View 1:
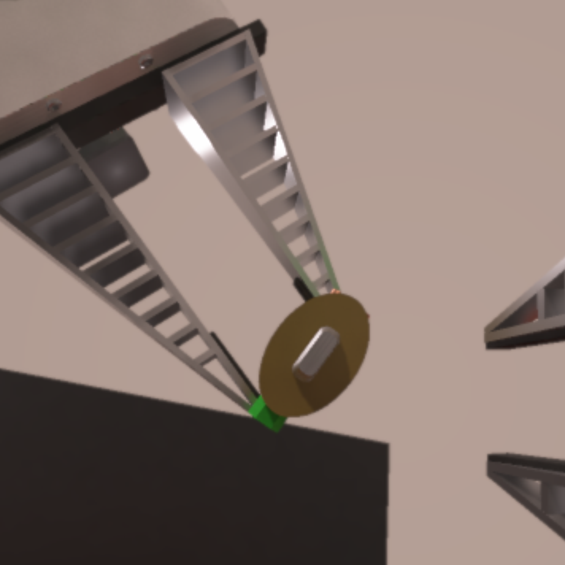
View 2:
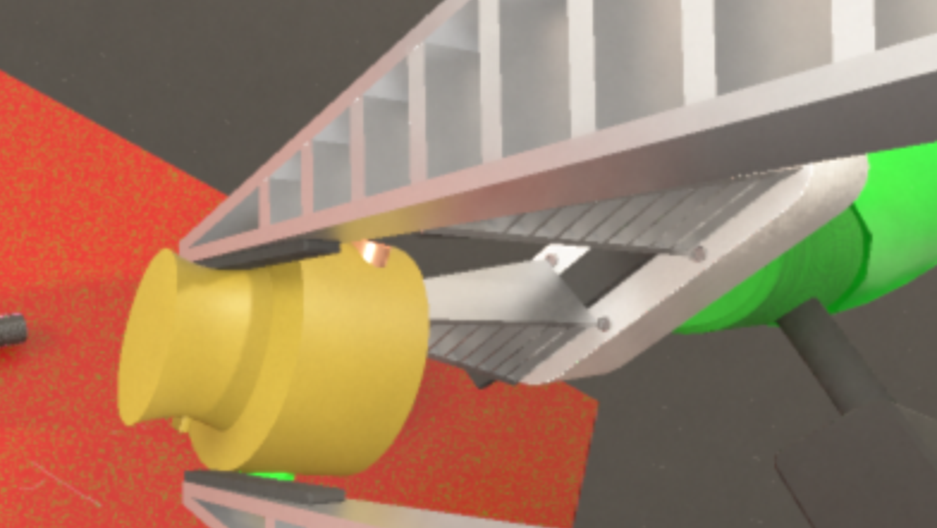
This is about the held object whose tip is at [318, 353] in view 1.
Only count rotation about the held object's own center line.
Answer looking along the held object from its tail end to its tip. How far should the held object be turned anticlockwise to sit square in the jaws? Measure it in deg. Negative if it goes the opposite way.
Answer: 19

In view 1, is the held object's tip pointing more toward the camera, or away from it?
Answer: Toward

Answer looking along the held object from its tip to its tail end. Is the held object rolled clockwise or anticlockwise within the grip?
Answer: Anticlockwise
